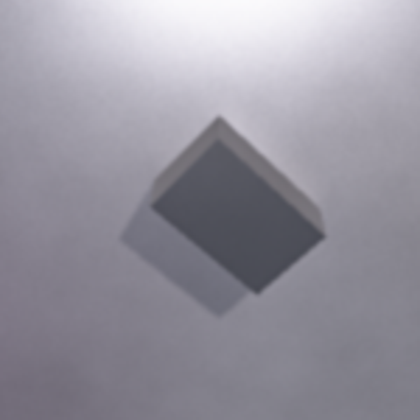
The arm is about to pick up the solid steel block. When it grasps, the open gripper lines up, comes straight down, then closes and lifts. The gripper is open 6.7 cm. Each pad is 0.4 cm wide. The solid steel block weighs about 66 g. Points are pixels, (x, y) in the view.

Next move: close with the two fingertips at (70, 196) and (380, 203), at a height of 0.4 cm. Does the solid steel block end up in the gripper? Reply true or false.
true
